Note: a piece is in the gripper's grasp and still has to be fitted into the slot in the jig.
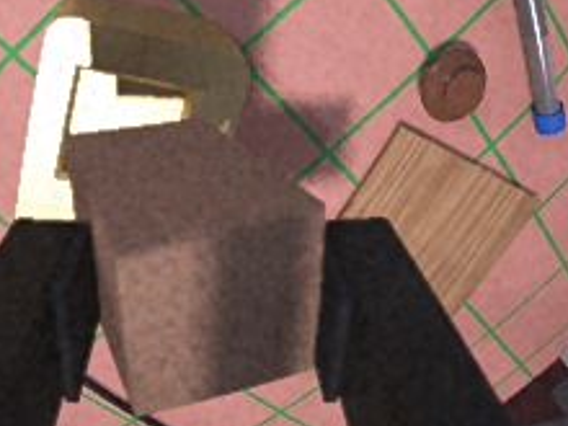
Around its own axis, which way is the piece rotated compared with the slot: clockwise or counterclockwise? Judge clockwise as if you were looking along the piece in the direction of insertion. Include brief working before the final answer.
Across its tip, its midline runs from (73, 199) to (201, 180)
Matched to the slot, that would run from (74, 182) to (199, 196)
So it's rolled about 15° counterclockwise
=> counterclockwise

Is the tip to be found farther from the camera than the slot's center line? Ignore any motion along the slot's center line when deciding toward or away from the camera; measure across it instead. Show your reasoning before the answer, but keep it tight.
Tip at (139, 190), slot at (126, 136)
Gap along the axis ≈ 37.1 mm
Pushed straight in, it lands at (135, 124)
Its miss has a component of 12.0 px closer to the camera
Scale that way ≈ 3.2 px/mm
Offset = 12.0 / 3.2 = 3.8 mm
=> no

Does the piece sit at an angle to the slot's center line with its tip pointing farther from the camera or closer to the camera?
farther

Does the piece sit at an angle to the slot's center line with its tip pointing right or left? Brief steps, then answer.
Tip at (139, 190)
50 mm back along its center line: (219, 304)
If it were straight, that would be at (148, 348)
The difference has a component of 71.2 px right
At about 6.55 px/mm, that's 71.2 / 6.55 = 10.9 mm
Its back end leans asin(10.9 / 50) = 13° that way, so its tip points left
=> left
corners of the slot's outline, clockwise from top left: (80, 71), (195, 96), (167, 195), (60, 174)
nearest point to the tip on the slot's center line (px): (126, 204)
